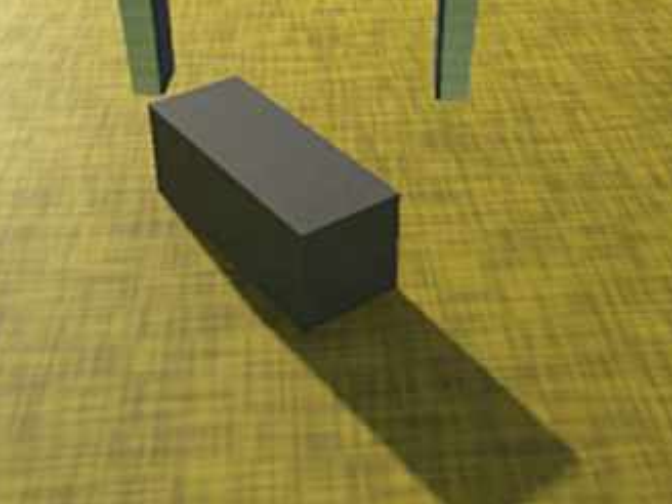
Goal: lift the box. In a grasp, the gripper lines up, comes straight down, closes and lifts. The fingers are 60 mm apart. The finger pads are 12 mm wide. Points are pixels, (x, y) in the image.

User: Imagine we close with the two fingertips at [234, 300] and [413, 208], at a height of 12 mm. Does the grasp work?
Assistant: Yes.
